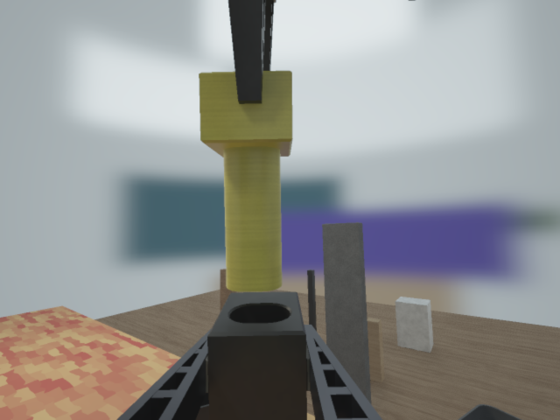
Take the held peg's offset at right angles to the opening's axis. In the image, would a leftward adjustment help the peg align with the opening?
No
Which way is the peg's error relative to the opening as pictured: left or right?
Left
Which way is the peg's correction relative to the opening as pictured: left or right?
Right
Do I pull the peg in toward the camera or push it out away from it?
Pull it in toward the camera, 2.8 mm.
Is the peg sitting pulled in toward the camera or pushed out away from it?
Pushed out away from the camera, 2.8 mm.
